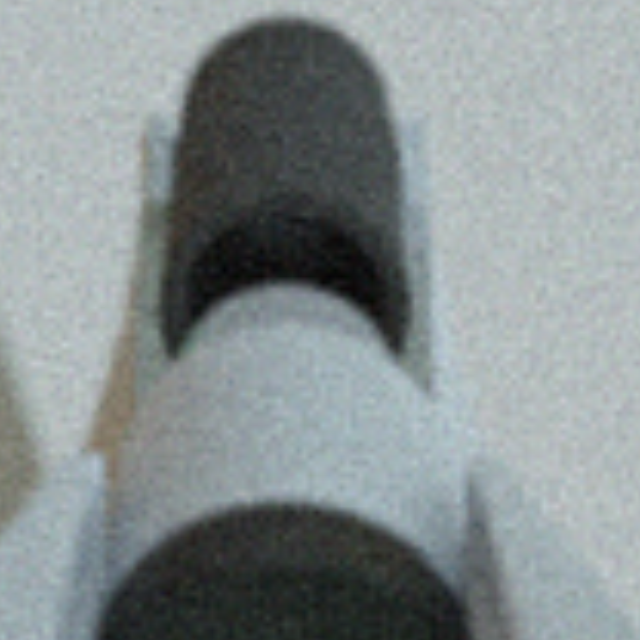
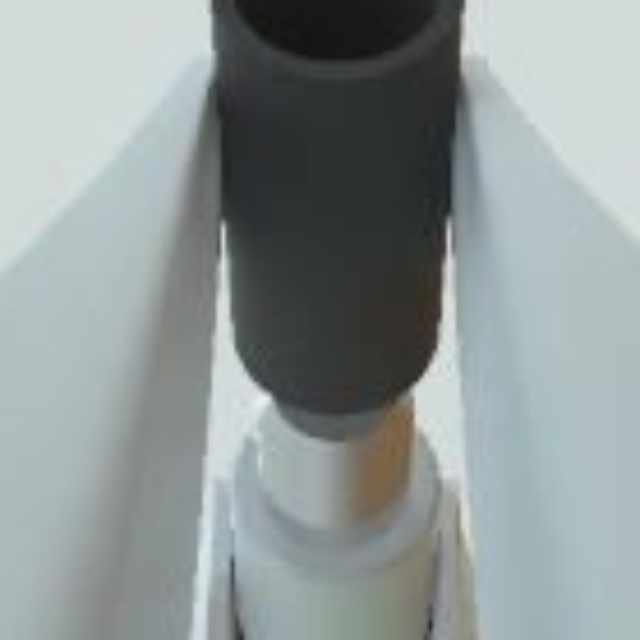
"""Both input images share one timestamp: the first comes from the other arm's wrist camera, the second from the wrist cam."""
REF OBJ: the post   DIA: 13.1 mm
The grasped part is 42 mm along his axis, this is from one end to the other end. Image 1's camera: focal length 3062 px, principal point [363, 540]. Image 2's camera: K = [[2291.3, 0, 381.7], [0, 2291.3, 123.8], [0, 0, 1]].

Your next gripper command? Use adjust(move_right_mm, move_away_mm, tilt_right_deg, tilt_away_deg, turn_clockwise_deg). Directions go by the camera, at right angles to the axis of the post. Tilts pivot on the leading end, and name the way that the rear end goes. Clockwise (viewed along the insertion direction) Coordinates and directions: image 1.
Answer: adjust(0.0, 0.0, 0, 0, 0)
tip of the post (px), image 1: [285, 367]
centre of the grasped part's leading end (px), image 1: [284, 314]
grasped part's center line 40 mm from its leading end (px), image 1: [285, 127]
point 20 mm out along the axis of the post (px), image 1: [285, 257]
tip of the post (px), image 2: [335, 385]
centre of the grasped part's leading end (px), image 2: [336, 326]
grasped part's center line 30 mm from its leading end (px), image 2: [336, 90]
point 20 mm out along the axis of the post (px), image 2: [335, 248]
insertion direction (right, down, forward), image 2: [-0.02, 0.59, 0.81]
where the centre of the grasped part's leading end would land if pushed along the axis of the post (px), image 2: [335, 384]
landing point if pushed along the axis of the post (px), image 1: [284, 366]
